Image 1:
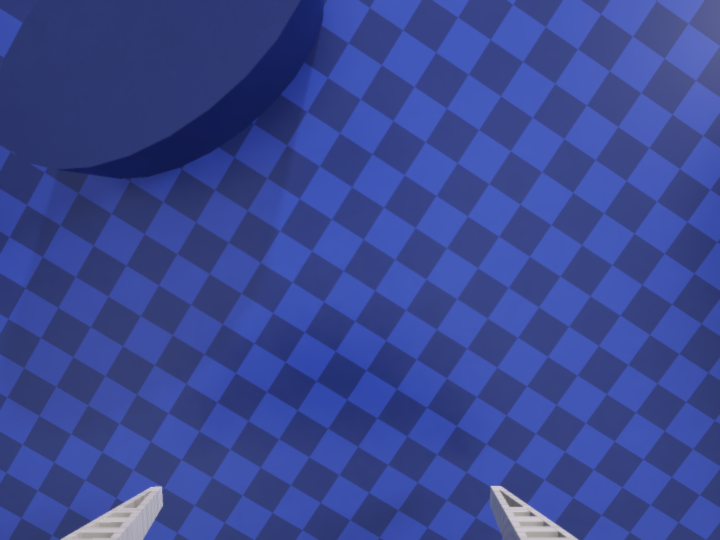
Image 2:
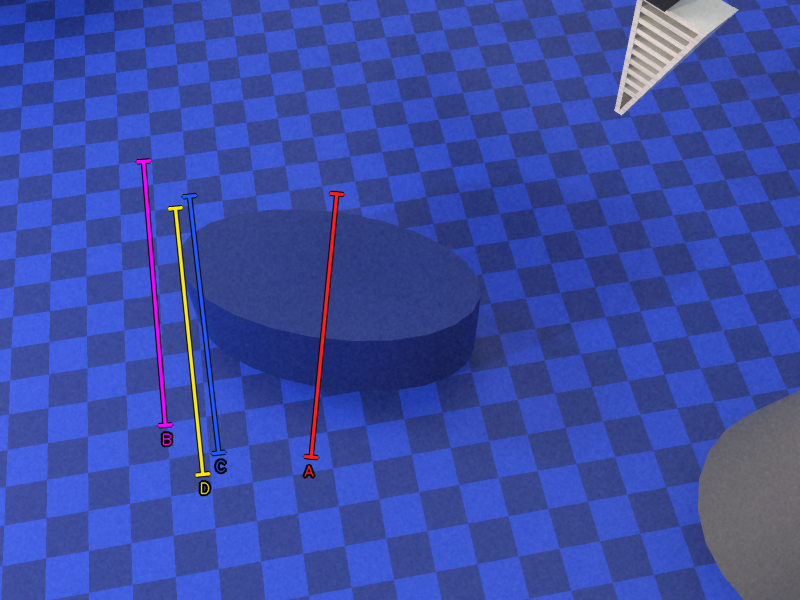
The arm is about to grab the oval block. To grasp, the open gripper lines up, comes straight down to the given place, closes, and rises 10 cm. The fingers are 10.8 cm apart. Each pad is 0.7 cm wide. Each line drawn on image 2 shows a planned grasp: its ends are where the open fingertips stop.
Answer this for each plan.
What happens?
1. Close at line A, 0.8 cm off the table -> It's held firmly, and lifts cleanly.
